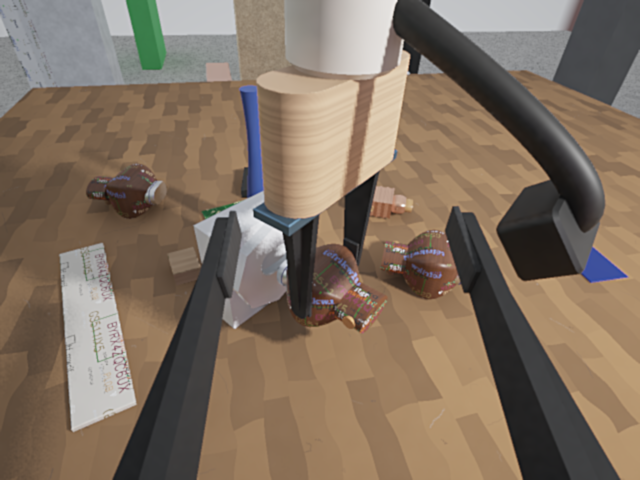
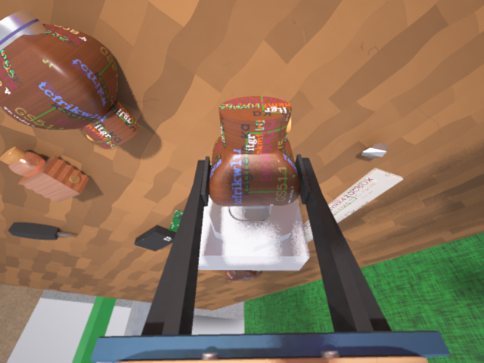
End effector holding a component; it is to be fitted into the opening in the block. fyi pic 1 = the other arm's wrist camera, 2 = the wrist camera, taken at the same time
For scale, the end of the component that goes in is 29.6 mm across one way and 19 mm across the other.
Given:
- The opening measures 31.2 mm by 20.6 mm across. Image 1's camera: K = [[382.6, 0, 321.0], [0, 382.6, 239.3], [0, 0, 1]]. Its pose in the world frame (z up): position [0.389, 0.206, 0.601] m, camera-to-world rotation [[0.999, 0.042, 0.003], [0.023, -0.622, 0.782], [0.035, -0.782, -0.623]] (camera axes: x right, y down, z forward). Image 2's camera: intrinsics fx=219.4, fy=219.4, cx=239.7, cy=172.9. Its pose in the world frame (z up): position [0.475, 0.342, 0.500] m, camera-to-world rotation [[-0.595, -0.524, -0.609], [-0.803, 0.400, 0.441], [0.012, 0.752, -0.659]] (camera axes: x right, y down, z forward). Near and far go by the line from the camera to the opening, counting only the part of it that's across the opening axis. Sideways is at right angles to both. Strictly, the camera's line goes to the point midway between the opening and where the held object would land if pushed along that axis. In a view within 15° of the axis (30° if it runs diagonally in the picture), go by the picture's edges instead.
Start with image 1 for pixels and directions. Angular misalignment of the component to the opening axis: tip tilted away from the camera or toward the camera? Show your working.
Tip at [289, 266]
50 mm back along its center line: [347, 298]
If it were straight, that would be at [343, 301]
The difference has a component of 1.5 px away from the camera
At about 0.58 px/mm, that's 1.5 / 0.58 = 2.6 mm
Its tail end leans asin(2.6 / 50) = 3° that way, so its tip points toward the camera
Answer: toward
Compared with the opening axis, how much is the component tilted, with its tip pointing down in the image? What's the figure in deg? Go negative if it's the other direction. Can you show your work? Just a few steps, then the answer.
Tip at [289, 266]
50 mm back along its center line: [347, 298]
If it were straight, that would be at [343, 301]
The difference has a component of 4.6 px up in the image
At about 1.52 px/mm, that's 4.6 / 1.52 = 3.0 mm
Its tail end leans asin(3.0 / 50) = 3° that way, so its tip points down in the image
Answer: 3
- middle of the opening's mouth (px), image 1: [278, 258]
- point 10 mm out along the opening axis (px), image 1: [288, 264]
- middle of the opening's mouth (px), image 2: [249, 207]
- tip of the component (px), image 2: [251, 197]
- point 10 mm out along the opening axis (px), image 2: [251, 199]
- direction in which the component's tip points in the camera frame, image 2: [0.02, 0.66, 0.75]
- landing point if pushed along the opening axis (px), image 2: [250, 207]
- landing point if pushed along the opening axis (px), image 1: [278, 258]
